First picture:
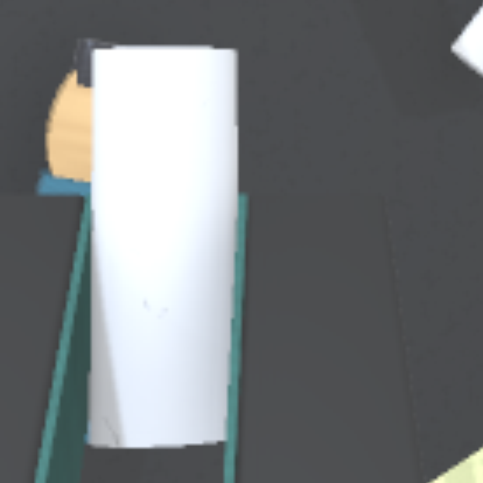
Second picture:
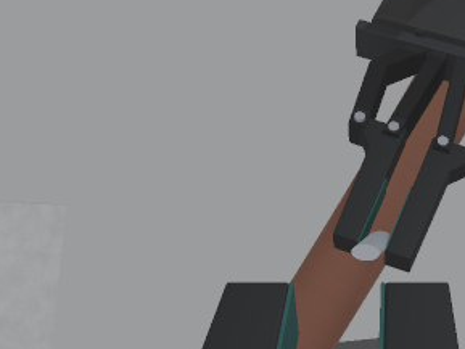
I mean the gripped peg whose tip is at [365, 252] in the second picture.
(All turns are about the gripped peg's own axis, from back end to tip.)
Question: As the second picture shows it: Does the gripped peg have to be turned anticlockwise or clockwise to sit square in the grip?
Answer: Clockwise
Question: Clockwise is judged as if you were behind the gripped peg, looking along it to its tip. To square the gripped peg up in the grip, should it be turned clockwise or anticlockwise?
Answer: Anticlockwise
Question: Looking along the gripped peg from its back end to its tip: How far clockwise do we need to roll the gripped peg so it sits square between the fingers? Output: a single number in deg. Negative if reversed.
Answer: -15
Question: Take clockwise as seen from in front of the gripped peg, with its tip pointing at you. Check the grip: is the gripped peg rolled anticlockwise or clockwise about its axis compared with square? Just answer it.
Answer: Anticlockwise
